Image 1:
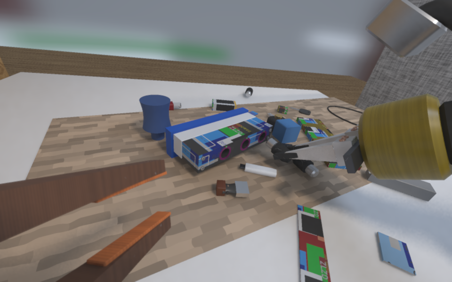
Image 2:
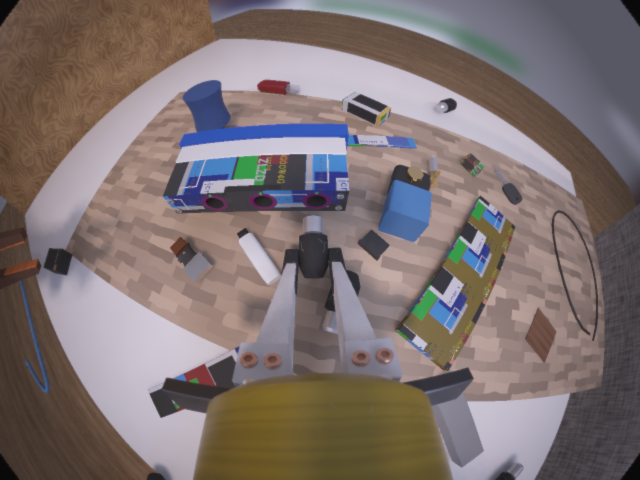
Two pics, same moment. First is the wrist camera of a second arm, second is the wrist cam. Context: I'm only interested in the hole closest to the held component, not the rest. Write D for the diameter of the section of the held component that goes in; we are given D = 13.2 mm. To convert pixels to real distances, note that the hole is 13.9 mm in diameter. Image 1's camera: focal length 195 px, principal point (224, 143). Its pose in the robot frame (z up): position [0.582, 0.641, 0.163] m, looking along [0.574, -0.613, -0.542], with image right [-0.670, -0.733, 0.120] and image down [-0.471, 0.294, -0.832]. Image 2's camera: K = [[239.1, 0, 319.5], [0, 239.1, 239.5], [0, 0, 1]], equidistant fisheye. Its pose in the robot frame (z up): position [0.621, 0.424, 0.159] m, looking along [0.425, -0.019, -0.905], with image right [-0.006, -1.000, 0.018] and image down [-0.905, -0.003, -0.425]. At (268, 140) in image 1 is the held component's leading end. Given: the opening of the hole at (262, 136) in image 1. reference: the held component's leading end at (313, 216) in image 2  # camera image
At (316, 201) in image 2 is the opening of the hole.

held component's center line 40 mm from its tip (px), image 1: (290, 159)
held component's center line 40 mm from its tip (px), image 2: (313, 277)
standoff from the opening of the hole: 12 mm
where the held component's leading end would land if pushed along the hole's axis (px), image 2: (313, 201)
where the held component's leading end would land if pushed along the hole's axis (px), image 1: (261, 137)

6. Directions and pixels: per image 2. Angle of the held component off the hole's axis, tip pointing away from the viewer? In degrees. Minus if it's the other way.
-12

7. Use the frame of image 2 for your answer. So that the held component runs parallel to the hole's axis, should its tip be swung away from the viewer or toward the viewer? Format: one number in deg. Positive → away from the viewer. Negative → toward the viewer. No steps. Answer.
12
